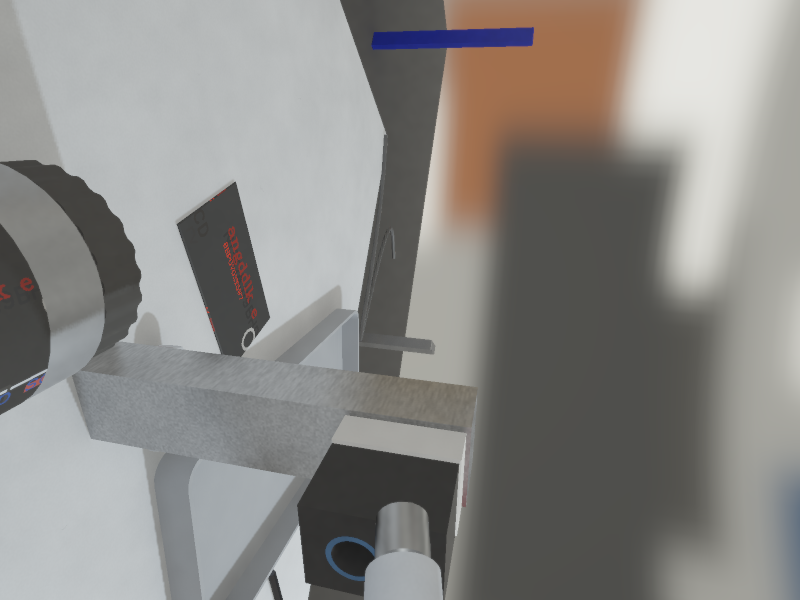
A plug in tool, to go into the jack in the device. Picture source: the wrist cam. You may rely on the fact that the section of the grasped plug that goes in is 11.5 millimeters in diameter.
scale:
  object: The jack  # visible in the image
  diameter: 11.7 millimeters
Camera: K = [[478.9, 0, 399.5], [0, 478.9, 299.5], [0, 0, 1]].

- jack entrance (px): [353, 559]
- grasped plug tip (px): [402, 512]
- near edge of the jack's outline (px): [358, 543]
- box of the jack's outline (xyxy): [331, 541, 376, 576]
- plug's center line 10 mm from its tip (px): [402, 555]
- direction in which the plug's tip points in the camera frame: [-0.01, -0.49, 0.87]
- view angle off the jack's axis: 54 degrees
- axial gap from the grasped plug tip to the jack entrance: 1.2 mm
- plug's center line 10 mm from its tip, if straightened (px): [390, 550]
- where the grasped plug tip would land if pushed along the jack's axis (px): [403, 508]
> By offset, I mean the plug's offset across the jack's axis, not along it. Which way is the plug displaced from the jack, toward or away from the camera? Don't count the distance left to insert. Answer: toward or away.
toward
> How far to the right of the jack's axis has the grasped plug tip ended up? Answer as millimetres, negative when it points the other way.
7.2
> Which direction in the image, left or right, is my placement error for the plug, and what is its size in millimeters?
Right, 7.2 mm
